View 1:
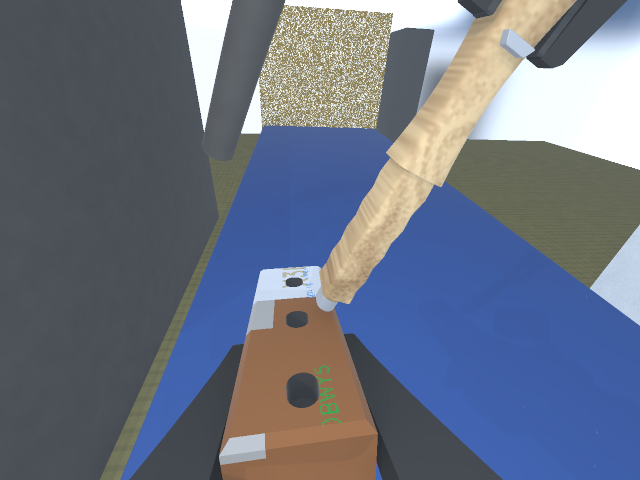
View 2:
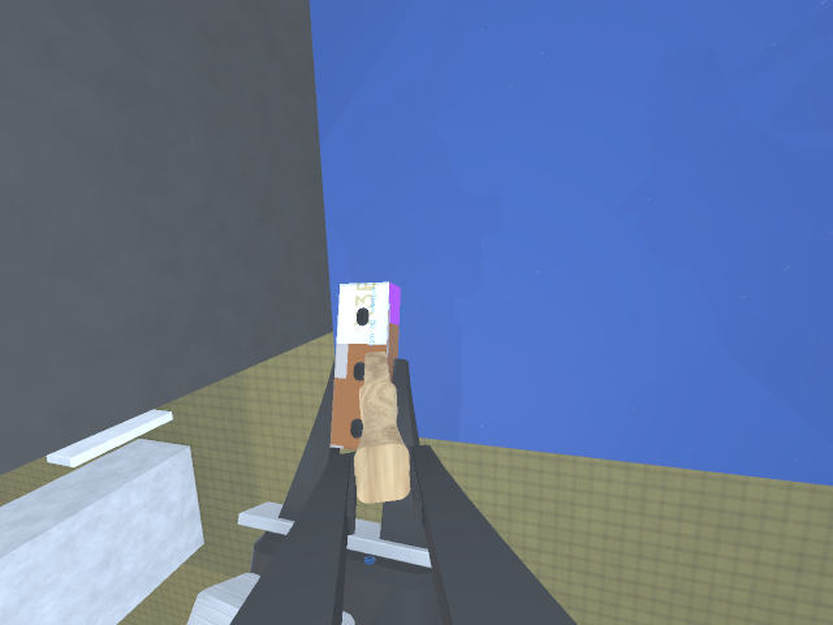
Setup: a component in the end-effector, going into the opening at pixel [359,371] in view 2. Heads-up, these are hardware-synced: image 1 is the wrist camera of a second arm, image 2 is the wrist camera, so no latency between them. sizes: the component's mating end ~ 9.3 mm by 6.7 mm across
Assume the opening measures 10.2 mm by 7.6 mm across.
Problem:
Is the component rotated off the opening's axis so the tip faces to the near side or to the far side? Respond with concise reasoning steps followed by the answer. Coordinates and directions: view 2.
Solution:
Tip at [376, 360]
50 mm back along its center line: [378, 399]
If it were straight, that would be at [321, 360]
The difference has a component of 47.4 px to the near side
At about 2.32 px/mm, that's 47.4 / 2.32 = 20.4 mm
Its back end leans asin(20.4 / 50) = 24° that way, so its tip points to the far side
Answer: Far side

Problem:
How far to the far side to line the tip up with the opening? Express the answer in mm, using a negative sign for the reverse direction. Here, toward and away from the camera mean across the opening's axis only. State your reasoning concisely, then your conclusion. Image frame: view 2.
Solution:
View 2: tip at [376, 360], opening at [359, 371]
View 1: tip at [324, 301], opening at [297, 318]
Let g be the gap along the axis, d the offset away from view 2's camera, and s the offset downward in view 2
s ≈ -5.4 mm
In view 2 it looks -8.5 mm out along the axis: 0.46 g + 0.89 d + 0.03 s = -8.5
In view 1 it looks 5.1 mm out along the axis: 0.85 g - 0.04 d - 0.53 s = 5.1
Solving: g = 2.1 mm, d = -10.5 mm
Answer: 10.5

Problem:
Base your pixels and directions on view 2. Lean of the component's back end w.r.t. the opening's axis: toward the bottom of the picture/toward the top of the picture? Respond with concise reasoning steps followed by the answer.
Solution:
Tip at [376, 360]
50 mm back along its center line: [378, 399]
If it were straight, that would be at [321, 360]
The difference has a component of 40.6 px toward the bottom of the picture
At about 2.64 px/mm, that's 40.6 / 2.64 = 15.4 mm
Its back end leans asin(15.4 / 50) = 18° that way, so its tip points toward the top of the picture
Answer: Down
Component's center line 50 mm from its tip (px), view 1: [405, 179]
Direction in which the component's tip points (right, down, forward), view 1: [-0.44, 0.77, 0.46]
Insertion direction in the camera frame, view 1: [0.02, 0.96, 0.28]
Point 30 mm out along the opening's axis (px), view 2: [329, 373]
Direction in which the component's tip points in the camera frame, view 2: [-0.13, -0.16, 0.98]
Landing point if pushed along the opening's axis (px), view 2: [377, 360]
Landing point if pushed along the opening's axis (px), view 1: [324, 307]

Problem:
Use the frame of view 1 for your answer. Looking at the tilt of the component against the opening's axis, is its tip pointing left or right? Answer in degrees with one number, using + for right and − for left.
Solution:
-27

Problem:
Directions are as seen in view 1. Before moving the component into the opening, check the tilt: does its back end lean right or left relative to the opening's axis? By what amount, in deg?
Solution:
Right, 27°

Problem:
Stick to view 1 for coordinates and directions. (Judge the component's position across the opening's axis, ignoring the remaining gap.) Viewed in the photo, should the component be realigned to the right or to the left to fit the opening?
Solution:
Left

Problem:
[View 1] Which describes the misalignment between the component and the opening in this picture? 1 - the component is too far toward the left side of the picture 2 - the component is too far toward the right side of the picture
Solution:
2

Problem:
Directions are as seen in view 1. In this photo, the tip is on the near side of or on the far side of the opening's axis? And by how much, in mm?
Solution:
Far side, 6.8 mm

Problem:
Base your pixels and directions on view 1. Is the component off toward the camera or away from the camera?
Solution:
away from the camera
